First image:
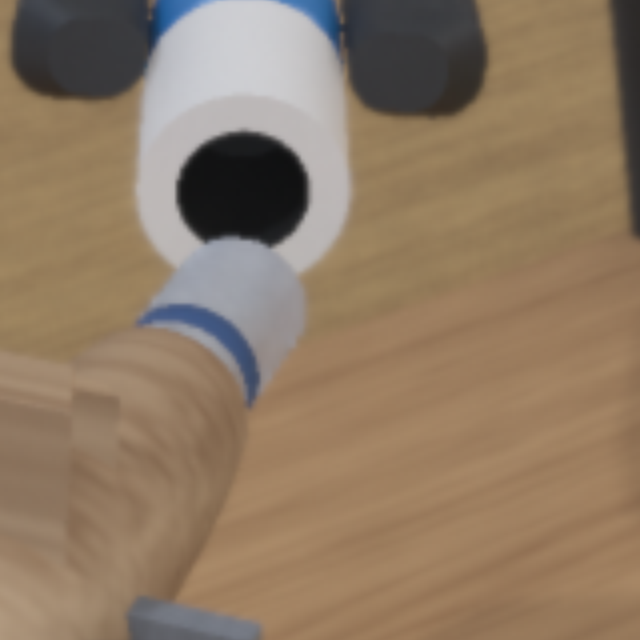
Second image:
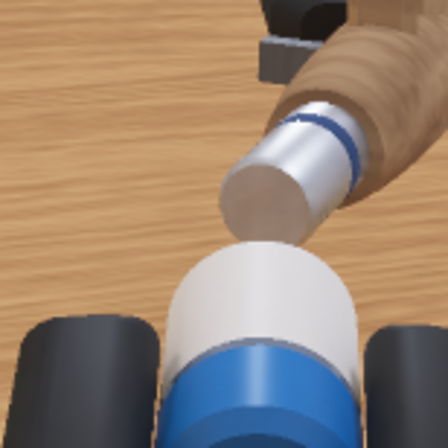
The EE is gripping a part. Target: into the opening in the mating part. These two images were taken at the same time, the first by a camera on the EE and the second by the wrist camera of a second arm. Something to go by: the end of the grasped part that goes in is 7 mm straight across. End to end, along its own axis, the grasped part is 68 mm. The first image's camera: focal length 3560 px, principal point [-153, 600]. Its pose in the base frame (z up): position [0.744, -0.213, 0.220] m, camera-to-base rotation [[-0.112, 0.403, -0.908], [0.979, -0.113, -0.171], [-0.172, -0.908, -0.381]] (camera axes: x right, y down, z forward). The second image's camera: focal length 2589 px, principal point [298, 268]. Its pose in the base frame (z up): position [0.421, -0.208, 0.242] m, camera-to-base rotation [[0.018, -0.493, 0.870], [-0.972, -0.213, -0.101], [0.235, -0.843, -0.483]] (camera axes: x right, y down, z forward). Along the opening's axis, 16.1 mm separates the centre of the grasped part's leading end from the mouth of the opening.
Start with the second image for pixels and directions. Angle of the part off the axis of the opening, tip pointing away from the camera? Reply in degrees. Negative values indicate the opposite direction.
-1

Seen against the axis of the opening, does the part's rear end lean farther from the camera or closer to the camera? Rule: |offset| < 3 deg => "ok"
ok

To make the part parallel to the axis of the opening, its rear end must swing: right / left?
left

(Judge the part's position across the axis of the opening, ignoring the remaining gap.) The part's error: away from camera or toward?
Toward the camera.

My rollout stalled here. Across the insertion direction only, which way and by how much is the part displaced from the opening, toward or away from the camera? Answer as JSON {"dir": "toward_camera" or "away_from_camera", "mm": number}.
{"dir": "toward_camera", "mm": 1.7}
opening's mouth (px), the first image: [242, 193]
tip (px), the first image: [244, 295]
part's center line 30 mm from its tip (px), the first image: [33, 581]
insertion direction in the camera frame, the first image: [0.10, -0.51, 0.85]
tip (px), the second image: [264, 208]
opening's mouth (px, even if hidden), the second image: [262, 329]
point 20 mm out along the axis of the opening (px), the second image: [264, 210]
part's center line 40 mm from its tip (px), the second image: [421, 51]
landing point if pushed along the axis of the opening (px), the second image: [262, 304]
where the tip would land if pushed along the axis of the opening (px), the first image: [245, 165]

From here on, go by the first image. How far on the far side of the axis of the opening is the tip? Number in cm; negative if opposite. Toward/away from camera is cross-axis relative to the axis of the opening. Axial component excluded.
-0.16

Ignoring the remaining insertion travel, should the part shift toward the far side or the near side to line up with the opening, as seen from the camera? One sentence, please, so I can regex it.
It should shift toward the far side.
